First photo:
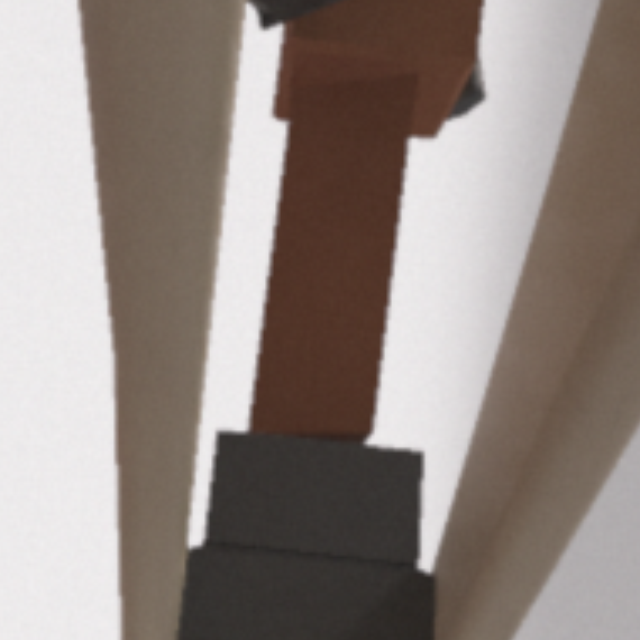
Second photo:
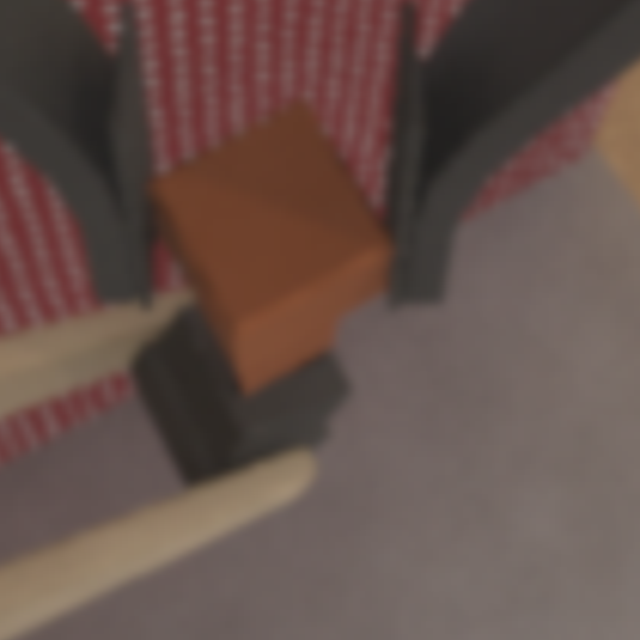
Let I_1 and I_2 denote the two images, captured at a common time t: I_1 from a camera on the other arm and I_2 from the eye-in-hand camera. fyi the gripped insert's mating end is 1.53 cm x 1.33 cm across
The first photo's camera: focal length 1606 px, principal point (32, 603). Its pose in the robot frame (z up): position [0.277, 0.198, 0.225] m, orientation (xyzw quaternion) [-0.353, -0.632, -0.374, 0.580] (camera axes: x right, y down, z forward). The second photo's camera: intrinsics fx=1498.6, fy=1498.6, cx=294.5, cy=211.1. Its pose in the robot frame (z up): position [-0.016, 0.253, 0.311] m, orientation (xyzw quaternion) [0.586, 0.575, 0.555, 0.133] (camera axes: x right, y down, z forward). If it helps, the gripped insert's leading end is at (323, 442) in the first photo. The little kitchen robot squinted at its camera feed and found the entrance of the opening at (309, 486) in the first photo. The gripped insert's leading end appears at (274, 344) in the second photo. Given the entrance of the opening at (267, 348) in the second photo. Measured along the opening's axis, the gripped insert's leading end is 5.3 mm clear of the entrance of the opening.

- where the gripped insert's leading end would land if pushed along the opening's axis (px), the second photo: (263, 358)
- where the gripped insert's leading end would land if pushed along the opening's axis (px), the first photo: (320, 481)
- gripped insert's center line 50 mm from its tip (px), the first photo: (375, 31)

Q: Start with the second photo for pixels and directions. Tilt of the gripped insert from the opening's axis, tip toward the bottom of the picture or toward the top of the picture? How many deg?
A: up, 11 degrees

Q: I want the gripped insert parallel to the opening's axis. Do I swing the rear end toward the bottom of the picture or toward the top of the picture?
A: up
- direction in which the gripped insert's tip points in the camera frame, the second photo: [0.00, 0.32, 0.95]

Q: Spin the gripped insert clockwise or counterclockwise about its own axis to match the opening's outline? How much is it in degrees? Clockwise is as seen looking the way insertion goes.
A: clockwise, 3 degrees
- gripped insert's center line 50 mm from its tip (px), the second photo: (271, 241)
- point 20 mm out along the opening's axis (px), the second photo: (310, 292)

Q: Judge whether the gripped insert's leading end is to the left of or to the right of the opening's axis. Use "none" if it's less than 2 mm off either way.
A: none

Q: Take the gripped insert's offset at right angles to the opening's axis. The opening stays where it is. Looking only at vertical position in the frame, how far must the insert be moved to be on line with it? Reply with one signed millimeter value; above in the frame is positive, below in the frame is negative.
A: +2 mm

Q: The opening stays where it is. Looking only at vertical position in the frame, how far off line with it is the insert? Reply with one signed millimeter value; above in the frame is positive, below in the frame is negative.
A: -2 mm
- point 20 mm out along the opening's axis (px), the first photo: (320, 345)

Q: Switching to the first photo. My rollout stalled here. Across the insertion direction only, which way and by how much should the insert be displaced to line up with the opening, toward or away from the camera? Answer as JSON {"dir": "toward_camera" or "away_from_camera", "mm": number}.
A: {"dir": "away_from_camera", "mm": 1}

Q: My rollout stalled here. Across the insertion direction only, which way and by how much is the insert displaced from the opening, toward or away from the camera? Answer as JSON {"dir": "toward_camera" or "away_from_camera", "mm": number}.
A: {"dir": "toward_camera", "mm": 1}

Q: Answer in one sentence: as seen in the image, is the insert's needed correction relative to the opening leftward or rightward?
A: Its needed correction is leftward.

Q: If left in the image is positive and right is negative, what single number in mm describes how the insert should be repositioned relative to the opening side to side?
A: +1 mm

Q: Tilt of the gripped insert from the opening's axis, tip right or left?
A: left

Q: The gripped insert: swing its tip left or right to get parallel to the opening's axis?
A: right
